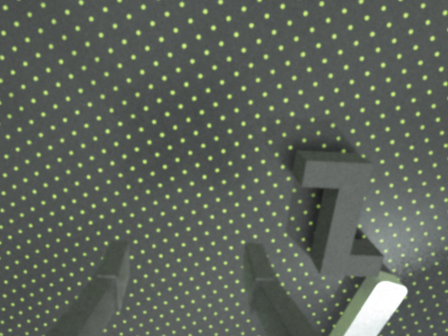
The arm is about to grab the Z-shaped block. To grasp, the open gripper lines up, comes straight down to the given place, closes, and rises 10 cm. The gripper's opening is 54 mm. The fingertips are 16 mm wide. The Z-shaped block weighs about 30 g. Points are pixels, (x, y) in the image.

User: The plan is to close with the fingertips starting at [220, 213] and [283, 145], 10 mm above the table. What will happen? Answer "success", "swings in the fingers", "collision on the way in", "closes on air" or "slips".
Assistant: closes on air
